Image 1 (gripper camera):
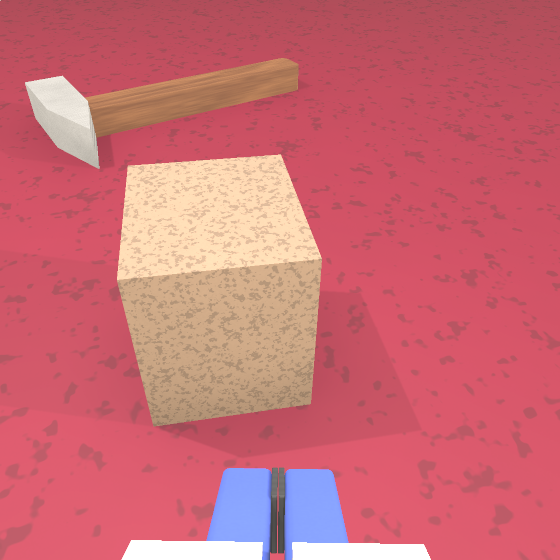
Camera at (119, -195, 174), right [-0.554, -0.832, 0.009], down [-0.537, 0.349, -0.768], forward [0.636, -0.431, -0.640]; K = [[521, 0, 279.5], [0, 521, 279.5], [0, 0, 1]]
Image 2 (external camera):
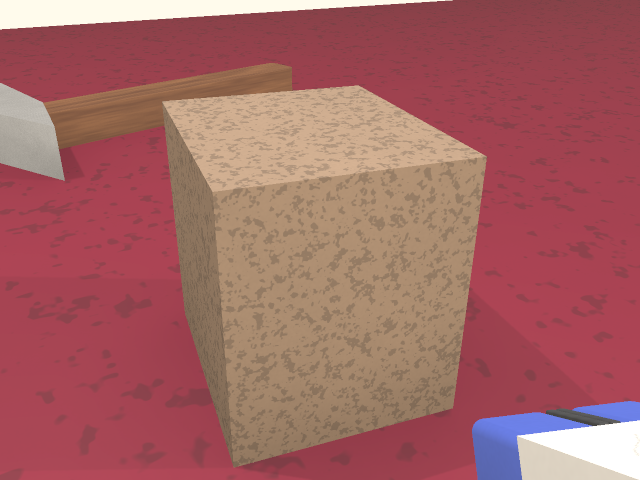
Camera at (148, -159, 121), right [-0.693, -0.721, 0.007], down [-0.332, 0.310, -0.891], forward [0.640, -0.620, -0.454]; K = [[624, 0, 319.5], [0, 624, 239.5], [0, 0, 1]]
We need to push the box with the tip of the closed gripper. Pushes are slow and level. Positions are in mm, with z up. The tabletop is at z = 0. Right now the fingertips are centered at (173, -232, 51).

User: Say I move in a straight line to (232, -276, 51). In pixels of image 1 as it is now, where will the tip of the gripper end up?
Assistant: (289, 294)

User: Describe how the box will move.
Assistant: It slides, and turns counterclockwise by about 10° (seen from above).

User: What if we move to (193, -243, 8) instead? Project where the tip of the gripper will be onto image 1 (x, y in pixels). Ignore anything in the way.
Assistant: (270, 493)

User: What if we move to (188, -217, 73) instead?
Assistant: (188, 424)

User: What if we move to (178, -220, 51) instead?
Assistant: (224, 500)

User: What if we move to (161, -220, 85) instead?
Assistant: (260, 480)

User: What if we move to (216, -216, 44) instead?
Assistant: (151, 416)

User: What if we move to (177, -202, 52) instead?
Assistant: (154, 545)

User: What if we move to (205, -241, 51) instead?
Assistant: (242, 389)
